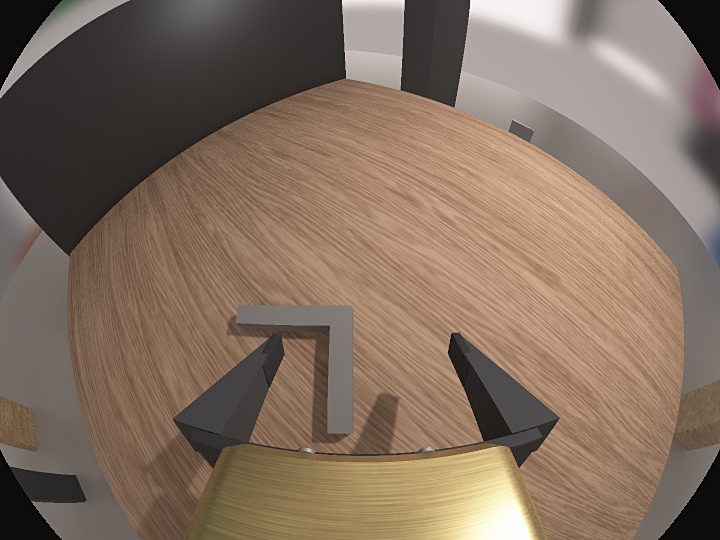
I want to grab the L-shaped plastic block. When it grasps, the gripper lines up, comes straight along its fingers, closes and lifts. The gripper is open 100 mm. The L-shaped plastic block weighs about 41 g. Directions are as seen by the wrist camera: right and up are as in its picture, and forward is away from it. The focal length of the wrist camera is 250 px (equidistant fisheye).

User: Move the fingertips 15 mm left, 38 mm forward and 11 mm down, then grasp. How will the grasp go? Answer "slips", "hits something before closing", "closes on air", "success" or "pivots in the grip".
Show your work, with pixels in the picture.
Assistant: Open fingertips: (280, 342) and (412, 343)
Their height above the table: 11 mm
Way in: clear.
The fingers overlap it by 14 mm from their tips.
Width at the pads: 16 mm
Once gripped, the pads press on it head-on.
Weight: about 41 g
Center of mass: (313, 345)
The pads can hold that.
Answer: success

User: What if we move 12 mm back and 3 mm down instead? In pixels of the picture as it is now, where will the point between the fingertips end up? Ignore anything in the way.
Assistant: (366, 358)

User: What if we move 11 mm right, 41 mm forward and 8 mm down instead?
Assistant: (379, 340)

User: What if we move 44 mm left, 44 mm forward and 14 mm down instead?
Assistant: (308, 345)

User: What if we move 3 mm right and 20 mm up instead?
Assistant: (371, 313)

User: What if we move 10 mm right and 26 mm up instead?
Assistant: (384, 302)

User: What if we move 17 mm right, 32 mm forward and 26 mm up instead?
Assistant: (389, 296)

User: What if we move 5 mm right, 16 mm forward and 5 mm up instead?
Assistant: (373, 332)
